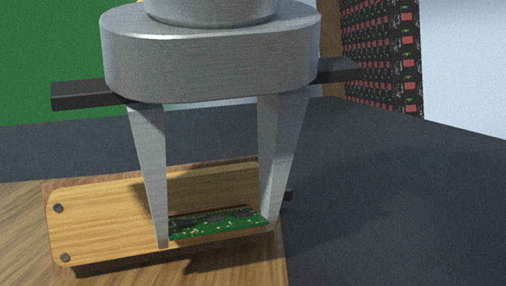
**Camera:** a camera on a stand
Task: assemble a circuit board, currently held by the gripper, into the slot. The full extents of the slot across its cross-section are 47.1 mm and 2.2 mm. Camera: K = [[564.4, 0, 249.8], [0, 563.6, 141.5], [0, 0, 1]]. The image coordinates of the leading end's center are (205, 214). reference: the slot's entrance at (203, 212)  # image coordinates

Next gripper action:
It's lined up and straight, so guide it straight in.
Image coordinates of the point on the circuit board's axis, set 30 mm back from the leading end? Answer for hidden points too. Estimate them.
(219, 229)
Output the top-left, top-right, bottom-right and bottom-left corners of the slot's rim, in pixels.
(157, 217), (246, 203), (247, 207), (157, 221)
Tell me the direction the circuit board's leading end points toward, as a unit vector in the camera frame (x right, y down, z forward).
[-0.29, -0.11, 0.95]
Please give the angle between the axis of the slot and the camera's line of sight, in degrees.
17.9°
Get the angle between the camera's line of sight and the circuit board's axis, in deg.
18.3°
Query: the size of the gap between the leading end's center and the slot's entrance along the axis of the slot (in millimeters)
5.1 mm
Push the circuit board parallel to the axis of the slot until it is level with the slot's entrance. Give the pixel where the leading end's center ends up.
(203, 211)
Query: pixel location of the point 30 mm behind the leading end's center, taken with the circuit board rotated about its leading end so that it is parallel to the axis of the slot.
(219, 229)
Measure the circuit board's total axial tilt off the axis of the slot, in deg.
0.1°
